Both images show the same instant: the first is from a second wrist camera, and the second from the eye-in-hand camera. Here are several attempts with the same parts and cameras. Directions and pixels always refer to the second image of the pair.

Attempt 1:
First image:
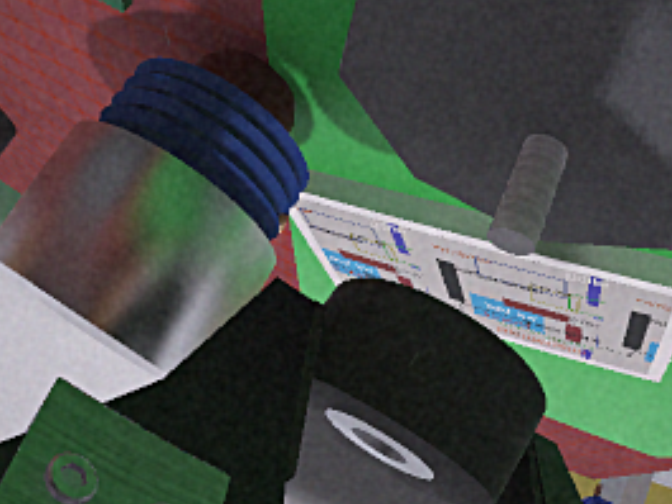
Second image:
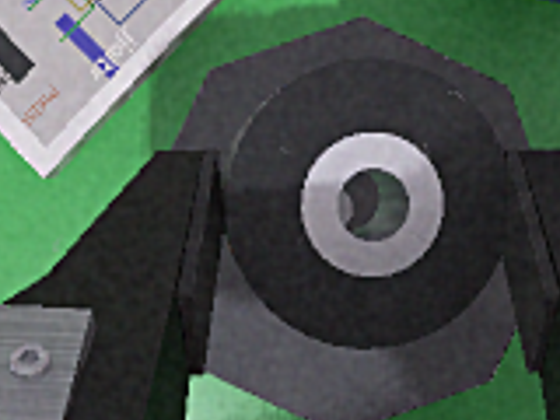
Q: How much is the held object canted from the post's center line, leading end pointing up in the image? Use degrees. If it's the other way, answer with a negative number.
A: 1
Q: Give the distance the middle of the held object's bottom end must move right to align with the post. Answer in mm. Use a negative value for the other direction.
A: -3.1

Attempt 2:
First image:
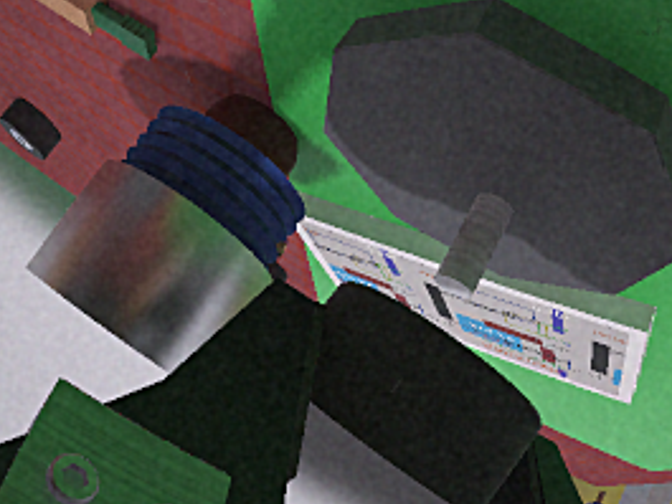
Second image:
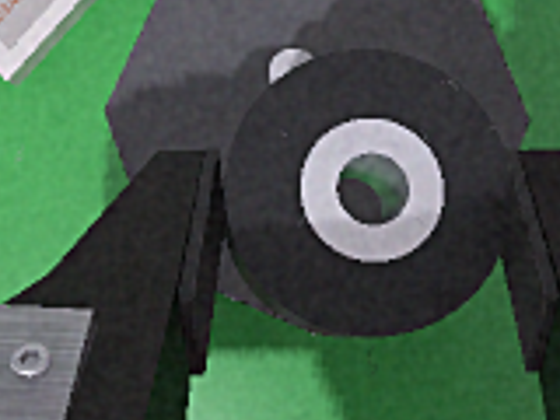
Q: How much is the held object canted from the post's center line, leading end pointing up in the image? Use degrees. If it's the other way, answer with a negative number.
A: -8
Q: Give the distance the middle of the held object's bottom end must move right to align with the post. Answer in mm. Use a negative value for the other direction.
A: -8.4

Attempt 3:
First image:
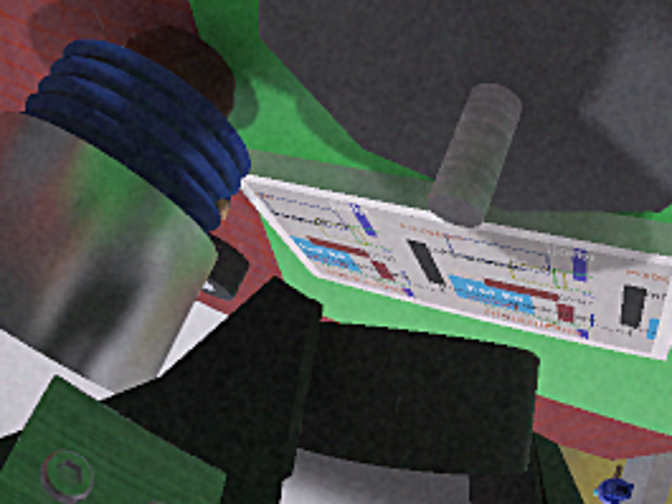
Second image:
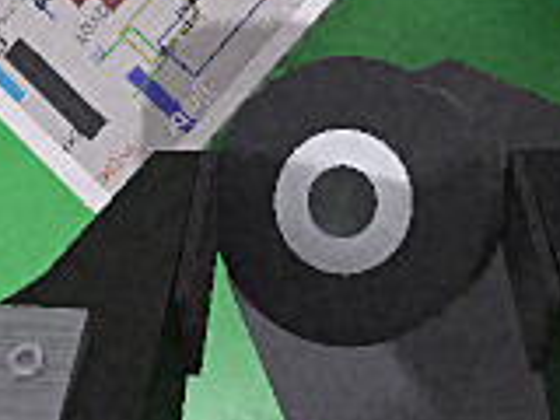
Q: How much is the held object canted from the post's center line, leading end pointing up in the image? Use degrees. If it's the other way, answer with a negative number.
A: -1
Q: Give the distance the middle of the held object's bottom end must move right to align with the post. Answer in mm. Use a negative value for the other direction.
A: 7.8
